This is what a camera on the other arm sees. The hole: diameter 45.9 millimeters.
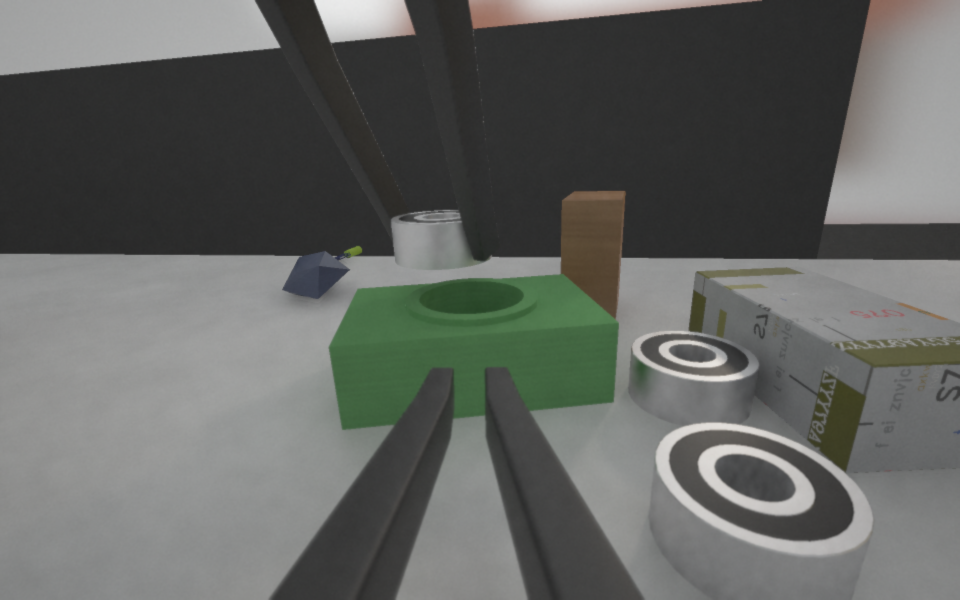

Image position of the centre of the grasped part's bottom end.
(443,257)
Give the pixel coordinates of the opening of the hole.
(471,295)
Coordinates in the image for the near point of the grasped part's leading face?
(443,269)
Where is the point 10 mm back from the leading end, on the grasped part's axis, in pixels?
(442,236)
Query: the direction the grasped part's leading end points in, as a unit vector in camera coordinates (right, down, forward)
[0.04, 0.95, 0.32]
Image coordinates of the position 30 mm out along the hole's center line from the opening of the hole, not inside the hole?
(468,227)
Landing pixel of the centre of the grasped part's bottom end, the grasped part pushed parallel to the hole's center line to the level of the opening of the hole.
(445,285)
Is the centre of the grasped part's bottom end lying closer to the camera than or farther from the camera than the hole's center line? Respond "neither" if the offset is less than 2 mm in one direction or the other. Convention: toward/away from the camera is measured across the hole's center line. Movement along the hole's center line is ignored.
Farther
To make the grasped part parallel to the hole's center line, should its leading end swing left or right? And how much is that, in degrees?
0 degrees
